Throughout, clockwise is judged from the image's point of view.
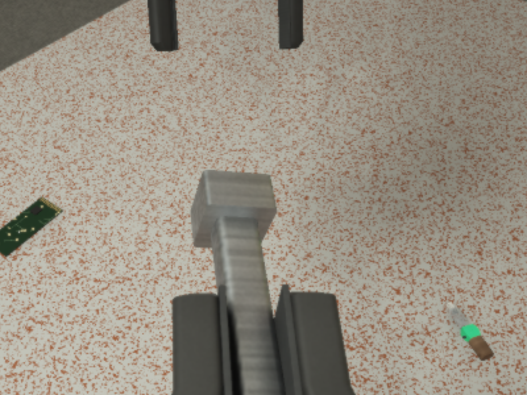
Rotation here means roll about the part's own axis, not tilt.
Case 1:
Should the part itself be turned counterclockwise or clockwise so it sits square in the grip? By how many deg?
11° counterclockwise
